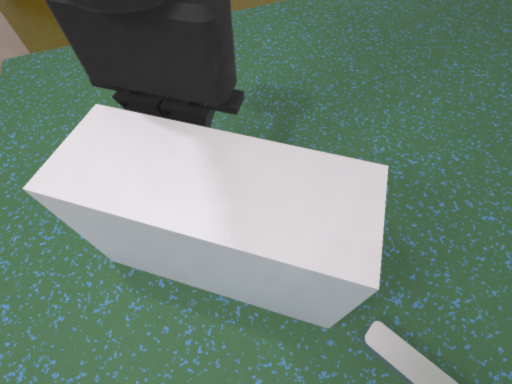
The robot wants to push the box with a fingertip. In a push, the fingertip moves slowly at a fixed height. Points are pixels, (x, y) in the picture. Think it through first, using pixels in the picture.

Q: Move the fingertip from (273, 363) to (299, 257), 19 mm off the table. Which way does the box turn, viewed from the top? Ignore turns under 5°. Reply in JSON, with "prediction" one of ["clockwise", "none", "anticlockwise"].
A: Center of mass: (220, 224)
Looking along the push, its line passes 48 mm right of the center of mass.
Pushing on the right turns it counterclockwise.
Answer: {"prediction": "anticlockwise"}
